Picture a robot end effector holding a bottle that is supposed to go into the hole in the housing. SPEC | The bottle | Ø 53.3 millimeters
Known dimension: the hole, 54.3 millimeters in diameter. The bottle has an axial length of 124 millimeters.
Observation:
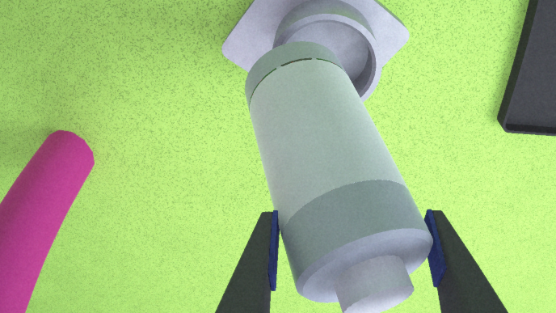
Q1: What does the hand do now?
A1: Swing the bottle's tail end 15.4 degrees left and 12.2 degrees towards the camera, pivoting on its leading end. Move the bottle 18 mm right and 1 mm away from the camera. Then push it straight in.
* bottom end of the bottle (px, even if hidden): (293, 81)
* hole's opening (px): (326, 67)
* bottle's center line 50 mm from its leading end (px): (320, 149)
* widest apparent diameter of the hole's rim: 93 px
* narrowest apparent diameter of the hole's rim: 84 px
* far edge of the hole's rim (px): (325, 107)
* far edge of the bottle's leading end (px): (292, 115)
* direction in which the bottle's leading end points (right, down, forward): [-0.27, -0.75, 0.61]
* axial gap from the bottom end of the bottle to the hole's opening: 21 mm
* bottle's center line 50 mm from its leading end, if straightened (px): (289, 134)
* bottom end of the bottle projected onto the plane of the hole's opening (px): (295, 65)
